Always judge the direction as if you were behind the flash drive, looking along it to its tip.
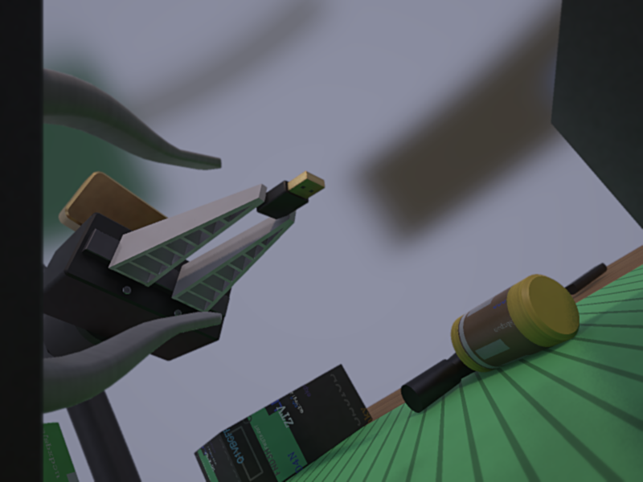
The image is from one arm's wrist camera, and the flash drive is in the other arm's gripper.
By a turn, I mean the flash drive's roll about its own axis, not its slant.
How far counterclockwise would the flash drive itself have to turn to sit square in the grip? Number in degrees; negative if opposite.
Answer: 16
